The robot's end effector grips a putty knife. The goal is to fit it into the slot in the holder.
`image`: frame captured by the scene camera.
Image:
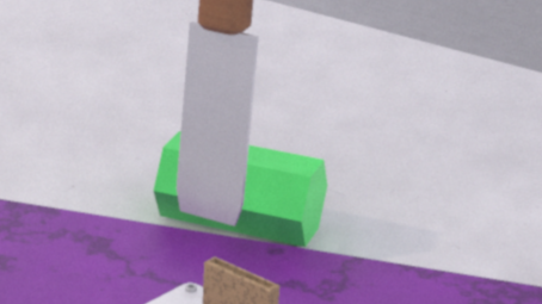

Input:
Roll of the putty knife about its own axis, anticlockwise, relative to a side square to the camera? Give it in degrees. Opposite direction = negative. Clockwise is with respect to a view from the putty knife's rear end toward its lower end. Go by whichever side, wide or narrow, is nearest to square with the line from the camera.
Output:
-27

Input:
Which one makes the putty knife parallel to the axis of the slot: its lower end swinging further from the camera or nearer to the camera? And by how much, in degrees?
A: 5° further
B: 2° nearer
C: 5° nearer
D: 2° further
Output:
A

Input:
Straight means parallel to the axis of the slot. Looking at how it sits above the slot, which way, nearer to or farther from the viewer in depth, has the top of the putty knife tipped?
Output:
Away from the viewer

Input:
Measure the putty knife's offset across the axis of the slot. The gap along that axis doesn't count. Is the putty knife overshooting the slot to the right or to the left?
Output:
left

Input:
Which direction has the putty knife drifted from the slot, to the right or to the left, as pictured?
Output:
It has drifted to the left.

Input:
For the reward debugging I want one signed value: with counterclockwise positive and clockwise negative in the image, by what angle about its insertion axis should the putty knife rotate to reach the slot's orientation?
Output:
-12°

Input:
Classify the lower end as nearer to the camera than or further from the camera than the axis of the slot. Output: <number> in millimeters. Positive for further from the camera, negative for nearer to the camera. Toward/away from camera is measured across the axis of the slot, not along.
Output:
+7.9
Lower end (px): [207, 218]
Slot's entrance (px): [241, 272]
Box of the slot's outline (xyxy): [209, 258, 274, 287]
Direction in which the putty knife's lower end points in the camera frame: [-0.08, 0.96, 0.26]
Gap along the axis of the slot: 15.8 mm
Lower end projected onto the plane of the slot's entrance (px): [205, 259]
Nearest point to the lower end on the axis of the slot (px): [244, 230]
